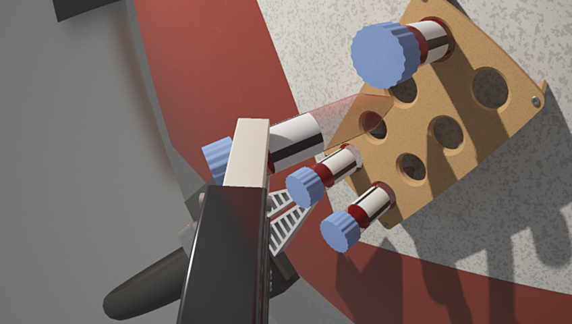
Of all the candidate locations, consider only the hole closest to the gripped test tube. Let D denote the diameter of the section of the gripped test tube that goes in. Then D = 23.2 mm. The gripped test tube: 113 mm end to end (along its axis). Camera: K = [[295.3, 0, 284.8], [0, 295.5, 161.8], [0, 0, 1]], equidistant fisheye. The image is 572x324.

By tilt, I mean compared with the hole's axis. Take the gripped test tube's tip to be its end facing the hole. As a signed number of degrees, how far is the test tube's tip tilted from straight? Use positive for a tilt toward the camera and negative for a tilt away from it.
+15°

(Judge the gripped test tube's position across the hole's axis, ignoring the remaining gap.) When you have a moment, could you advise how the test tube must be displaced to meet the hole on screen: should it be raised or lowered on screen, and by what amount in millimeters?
Raised, 4 mm

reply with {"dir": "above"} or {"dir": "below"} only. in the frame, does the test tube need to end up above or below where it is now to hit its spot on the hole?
{"dir": "above"}

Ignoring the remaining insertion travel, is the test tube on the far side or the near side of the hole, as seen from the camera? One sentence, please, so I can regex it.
It is on the near side.

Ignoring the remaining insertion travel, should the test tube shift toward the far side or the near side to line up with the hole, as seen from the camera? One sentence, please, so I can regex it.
It should shift toward the far side.

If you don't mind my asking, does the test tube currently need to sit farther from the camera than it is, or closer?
farther
